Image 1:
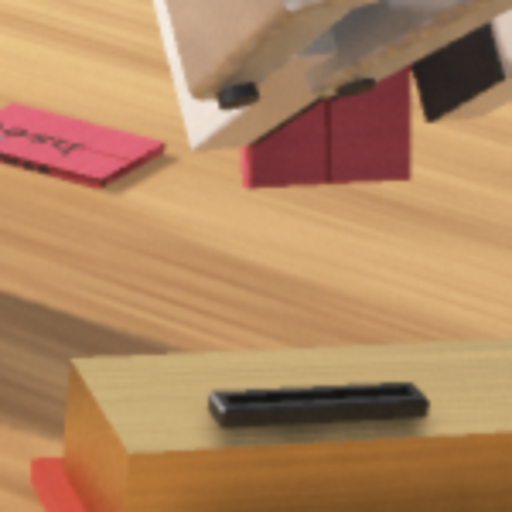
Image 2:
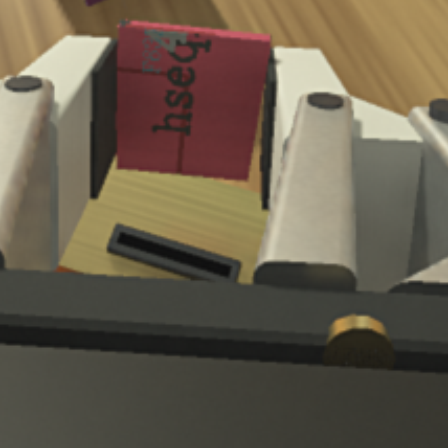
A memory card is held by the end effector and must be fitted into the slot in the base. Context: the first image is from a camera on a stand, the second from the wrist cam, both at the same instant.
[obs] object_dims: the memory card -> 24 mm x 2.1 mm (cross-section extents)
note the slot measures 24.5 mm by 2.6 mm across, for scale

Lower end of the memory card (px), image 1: (328, 184)
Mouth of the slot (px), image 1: (320, 395)
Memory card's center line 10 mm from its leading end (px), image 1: (327, 102)
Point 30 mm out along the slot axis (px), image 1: (349, 171)
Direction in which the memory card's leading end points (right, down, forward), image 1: [0.02, 0.99, 0.12]
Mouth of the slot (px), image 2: (173, 254)
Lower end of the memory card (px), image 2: (182, 171)
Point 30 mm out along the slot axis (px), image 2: (166, 196)
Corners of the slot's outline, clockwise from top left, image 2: (120, 231), (232, 266), (228, 278), (115, 242)
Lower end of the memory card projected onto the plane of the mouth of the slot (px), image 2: (186, 222)
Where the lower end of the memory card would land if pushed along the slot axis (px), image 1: (304, 371)
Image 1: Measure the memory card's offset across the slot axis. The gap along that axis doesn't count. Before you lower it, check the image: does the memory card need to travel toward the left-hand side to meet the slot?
No
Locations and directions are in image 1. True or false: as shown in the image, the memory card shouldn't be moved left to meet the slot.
True
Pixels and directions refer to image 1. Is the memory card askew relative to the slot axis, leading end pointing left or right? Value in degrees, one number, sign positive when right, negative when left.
+8
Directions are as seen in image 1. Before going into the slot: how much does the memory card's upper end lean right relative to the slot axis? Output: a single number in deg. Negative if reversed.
-8
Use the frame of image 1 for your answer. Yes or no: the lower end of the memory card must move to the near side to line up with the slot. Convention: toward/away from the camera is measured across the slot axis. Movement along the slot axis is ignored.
Yes
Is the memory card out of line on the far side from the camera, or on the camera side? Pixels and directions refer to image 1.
On the far side from the camera, 6.6 mm.
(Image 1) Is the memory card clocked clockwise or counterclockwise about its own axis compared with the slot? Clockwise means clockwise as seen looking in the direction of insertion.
Counterclockwise
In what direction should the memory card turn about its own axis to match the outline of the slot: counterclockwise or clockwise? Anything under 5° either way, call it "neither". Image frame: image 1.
Clockwise
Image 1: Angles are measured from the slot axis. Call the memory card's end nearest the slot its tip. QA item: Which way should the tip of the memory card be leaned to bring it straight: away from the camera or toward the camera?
The tip should be leaned 17° away from the camera.
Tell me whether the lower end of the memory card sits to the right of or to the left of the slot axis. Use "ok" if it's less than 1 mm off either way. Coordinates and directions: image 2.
Right
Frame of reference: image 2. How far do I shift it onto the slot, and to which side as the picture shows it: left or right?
3.3 mm to the left
